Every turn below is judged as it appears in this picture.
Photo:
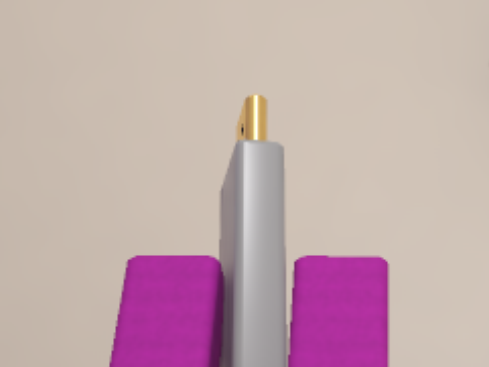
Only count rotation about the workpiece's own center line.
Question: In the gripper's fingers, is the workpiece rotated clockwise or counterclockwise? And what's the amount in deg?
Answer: 15° clockwise

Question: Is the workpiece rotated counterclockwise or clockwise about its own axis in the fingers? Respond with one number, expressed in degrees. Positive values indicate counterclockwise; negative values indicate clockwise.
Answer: -15
